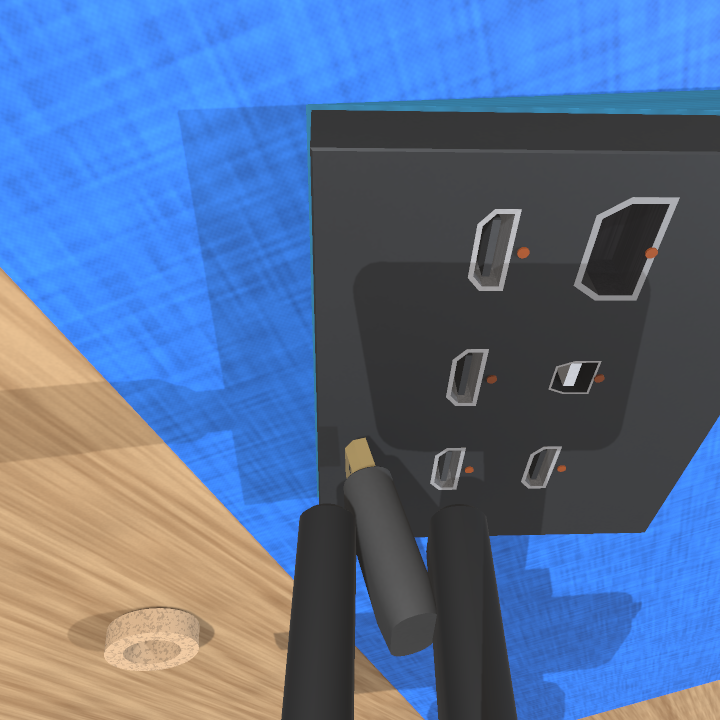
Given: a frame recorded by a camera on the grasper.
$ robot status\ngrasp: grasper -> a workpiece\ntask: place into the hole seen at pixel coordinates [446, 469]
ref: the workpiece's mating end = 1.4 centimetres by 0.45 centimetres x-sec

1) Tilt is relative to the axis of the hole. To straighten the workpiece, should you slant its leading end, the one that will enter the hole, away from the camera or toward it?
away
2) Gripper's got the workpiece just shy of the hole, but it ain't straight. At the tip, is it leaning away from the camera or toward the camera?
Toward
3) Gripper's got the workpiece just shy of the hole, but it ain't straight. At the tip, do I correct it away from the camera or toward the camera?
Away
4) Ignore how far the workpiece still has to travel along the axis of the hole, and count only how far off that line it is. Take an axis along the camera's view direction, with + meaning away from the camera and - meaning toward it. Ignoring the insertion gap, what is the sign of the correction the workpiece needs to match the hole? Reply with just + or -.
+
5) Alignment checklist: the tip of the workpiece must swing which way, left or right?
right
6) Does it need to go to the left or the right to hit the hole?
right
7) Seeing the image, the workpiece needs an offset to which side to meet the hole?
The right
